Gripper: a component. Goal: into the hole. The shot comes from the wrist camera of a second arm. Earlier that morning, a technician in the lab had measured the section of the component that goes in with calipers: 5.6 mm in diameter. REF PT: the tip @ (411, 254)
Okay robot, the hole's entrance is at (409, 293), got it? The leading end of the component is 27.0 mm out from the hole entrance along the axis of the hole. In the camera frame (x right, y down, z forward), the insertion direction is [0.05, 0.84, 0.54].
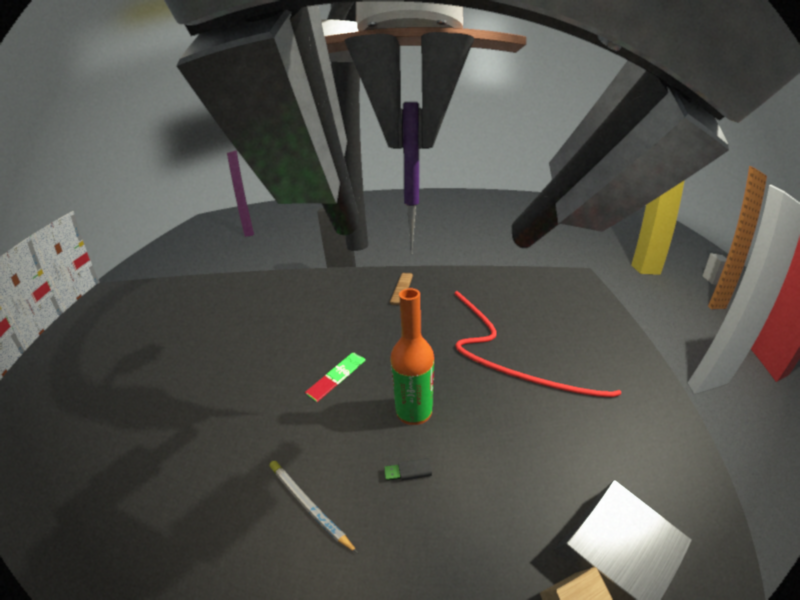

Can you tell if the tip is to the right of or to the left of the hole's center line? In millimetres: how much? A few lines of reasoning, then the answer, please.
Tip at (411, 254), hole at (409, 293)
Gap along the axis ≈ 27.0 mm
Pushed straight in, it lands at (412, 289)
Its miss has a component of 3.4 px to the right
Scale that way ≈ 1.43 px/mm
Offset = 3.4 / 1.43 = 2.4 mm
So: Right, 2.4 mm
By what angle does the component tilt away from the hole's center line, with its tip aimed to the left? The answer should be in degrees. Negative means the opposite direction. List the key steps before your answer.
Tip at (411, 254)
50 mm back along its center line: (411, 179)
If it were straight, that would be at (408, 179)
The difference has a component of 3.3 px to the right
At about 1.67 px/mm, that's 3.3 / 1.67 = 2.0 mm
Its tail end leans asin(2.0 / 50) = 2° that way, so its tip points to the left
So: 2
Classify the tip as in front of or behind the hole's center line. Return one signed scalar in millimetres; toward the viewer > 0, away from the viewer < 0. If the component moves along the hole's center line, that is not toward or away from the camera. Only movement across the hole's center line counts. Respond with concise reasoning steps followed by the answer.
Tip at (411, 254), hole at (409, 293)
Gap along the axis ≈ 27.0 mm
Pushed straight in, it lands at (412, 289)
Its miss has a component of 4.6 px away from the viewer
Scale that way ≈ 0.74 px/mm
Offset = 4.6 / 0.74 = 6.2 mm
So: -6.2
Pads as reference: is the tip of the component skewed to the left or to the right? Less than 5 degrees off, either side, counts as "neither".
neither
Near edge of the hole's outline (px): (409, 298)
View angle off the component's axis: 65 degrees
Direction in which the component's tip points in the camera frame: [0.01, 0.83, 0.56]
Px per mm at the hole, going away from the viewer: 0.8
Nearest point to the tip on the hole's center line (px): (407, 258)
